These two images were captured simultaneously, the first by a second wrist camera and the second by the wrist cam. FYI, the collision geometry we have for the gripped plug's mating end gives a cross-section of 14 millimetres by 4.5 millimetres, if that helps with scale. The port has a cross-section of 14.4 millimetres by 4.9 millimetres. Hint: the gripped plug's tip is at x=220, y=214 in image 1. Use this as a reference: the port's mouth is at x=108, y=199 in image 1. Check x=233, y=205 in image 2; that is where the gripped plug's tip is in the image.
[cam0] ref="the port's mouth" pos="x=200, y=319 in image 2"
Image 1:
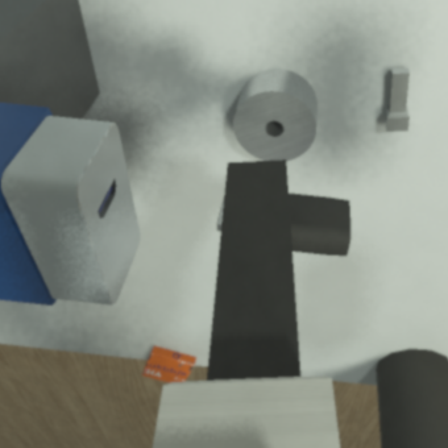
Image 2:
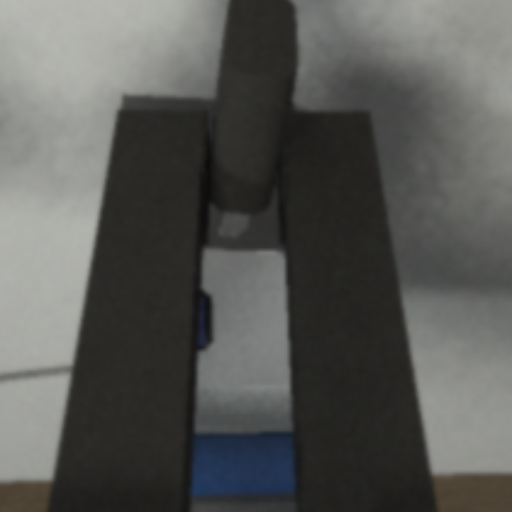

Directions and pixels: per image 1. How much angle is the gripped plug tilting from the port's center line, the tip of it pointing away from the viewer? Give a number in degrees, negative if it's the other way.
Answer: 0.0
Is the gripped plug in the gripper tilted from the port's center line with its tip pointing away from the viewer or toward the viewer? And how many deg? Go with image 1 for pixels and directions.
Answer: 0.0 degrees
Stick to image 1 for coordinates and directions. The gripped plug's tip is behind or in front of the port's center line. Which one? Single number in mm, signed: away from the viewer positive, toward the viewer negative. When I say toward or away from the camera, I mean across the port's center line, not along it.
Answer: 3.9
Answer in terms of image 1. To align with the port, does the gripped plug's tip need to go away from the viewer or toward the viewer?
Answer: toward
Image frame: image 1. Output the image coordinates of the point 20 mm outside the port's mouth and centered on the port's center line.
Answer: x=176, y=207
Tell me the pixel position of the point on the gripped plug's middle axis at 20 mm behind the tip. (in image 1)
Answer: x=287, y=221
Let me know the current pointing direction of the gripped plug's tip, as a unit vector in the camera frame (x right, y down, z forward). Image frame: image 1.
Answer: [-0.99, -0.11, 0.02]
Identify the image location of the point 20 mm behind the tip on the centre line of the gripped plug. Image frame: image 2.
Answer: x=247, y=122
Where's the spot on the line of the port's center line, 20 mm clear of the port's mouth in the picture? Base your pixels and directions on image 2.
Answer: x=209, y=259
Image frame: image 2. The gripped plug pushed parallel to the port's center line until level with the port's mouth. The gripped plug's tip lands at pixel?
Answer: x=216, y=309
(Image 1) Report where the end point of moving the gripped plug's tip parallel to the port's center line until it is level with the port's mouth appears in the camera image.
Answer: x=112, y=202
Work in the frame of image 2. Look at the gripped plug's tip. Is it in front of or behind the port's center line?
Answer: behind
